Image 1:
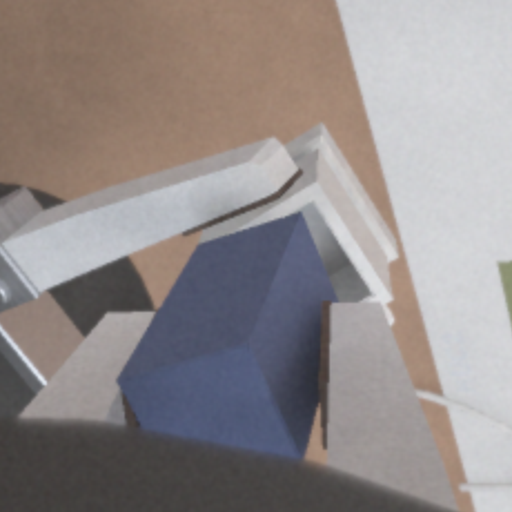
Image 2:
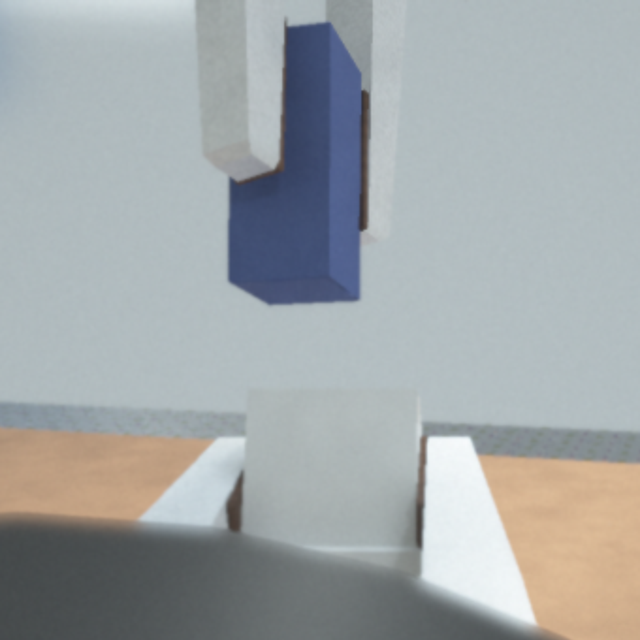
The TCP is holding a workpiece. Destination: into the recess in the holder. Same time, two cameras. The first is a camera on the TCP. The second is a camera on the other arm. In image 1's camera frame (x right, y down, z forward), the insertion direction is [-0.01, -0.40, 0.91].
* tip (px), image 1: x=271, y=276
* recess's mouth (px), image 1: x=294, y=278
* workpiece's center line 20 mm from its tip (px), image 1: x=240, y=351
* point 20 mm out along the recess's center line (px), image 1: x=289, y=332
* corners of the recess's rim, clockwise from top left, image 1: x=214, y=260, x=311, y=202, x=372, y=295, x=277, y=349
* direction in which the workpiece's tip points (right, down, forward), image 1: [0.11, -0.47, 0.88]
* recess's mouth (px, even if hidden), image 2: x=341, y=409
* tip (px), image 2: x=296, y=292
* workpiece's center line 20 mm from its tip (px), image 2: x=297, y=154
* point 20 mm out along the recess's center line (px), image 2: x=345, y=271
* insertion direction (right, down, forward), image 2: [0.00, 0.98, -0.19]
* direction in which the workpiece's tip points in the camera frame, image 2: [0.00, 1.00, -0.05]
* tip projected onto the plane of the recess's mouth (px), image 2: x=292, y=412
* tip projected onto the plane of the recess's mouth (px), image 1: x=277, y=234
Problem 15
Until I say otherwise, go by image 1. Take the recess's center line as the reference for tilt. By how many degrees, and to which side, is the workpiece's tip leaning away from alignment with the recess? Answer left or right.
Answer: 6 degrees, right
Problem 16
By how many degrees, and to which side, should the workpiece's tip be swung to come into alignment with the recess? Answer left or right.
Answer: 6 degrees, left
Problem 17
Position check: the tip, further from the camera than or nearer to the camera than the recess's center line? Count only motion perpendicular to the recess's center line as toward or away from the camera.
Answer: nearer
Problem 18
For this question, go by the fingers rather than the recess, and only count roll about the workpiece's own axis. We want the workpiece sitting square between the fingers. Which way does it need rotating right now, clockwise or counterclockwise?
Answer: It needs rotating clockwise, by 18°.
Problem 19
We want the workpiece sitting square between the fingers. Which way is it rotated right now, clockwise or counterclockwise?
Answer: Right now it's rotated counterclockwise, by 18°.
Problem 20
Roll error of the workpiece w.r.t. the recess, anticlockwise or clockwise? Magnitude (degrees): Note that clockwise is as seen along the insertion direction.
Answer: 11 deg clockwise
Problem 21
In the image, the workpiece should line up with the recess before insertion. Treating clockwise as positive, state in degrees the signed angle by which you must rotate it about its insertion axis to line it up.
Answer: -11°
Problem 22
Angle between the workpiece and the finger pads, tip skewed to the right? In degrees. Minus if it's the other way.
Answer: +7
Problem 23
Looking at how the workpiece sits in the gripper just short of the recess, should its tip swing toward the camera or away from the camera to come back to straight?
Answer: Its tip should swing 5° away from the camera.
